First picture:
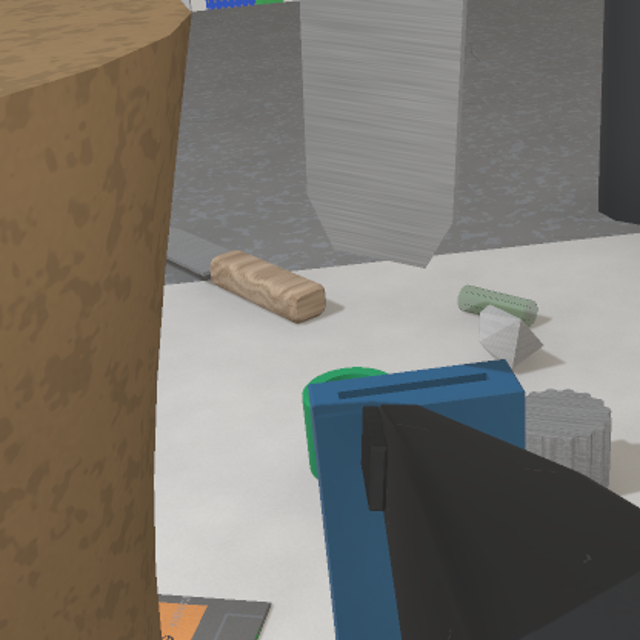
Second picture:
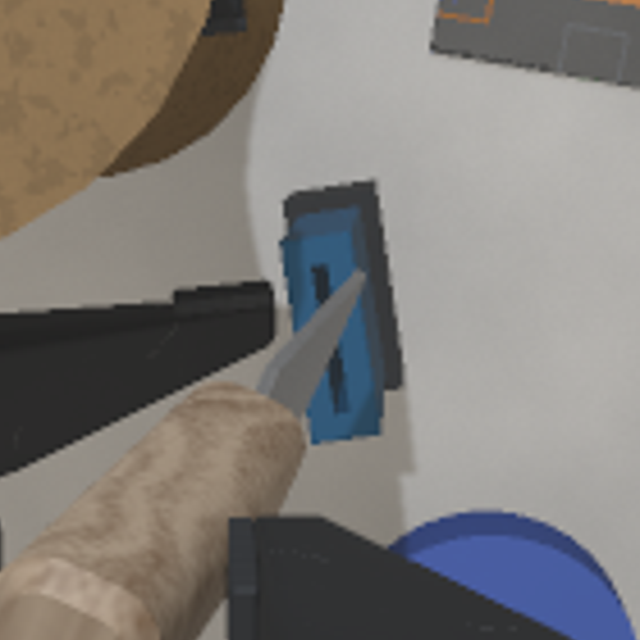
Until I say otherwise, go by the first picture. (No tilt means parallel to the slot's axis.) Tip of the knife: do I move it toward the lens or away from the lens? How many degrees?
Toward the lens, 8°

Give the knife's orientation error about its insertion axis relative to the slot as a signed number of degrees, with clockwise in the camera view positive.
33°

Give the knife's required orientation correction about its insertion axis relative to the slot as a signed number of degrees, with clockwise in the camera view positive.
-33°

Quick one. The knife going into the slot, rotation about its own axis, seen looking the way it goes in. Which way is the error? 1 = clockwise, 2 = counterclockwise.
1

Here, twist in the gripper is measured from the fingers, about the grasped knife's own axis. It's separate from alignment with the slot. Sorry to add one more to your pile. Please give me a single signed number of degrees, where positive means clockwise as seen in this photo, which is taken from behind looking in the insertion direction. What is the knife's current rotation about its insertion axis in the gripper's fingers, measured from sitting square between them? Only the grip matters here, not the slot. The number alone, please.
22

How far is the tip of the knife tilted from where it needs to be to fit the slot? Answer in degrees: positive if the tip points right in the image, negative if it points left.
-4°

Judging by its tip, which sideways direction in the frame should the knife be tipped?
Right

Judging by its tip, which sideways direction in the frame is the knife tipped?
Left

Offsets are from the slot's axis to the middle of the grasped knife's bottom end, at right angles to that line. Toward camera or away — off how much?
2 mm away from the camera.

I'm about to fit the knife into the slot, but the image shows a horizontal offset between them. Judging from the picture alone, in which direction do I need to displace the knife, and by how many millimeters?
Right, 4 mm.
